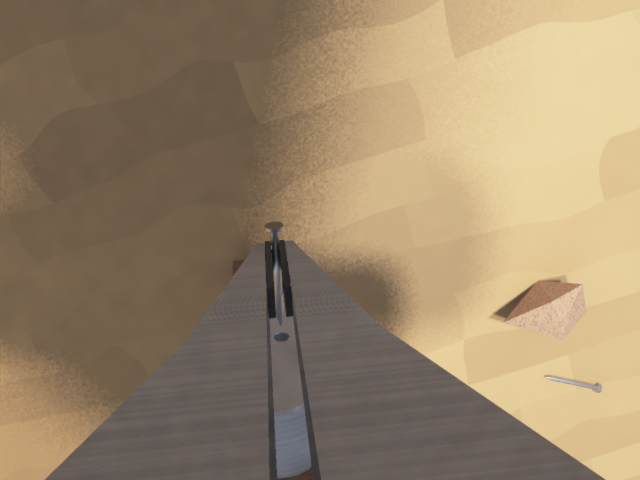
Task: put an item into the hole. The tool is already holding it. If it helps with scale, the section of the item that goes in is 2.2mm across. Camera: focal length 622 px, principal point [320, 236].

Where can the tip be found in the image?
[280, 325]

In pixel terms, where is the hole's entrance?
[281, 336]

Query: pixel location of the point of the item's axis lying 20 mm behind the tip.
[276, 262]

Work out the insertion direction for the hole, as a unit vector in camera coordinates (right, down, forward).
[0.05, 0.90, 0.44]

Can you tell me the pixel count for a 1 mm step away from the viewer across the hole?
2.0

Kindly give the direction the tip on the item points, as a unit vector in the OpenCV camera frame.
[0.03, 0.90, 0.43]

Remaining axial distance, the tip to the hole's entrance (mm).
4.5 mm

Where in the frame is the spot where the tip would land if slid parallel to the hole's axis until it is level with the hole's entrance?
[281, 339]

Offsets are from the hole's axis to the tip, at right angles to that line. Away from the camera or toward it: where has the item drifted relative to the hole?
Toward it

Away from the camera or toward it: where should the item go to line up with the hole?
Away from it

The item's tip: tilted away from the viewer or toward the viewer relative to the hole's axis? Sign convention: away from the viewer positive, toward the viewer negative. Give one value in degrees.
0

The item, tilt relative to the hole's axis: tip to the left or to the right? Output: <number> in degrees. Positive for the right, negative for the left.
-1

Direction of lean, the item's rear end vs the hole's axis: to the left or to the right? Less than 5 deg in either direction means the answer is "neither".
neither

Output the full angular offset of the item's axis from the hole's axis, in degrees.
1
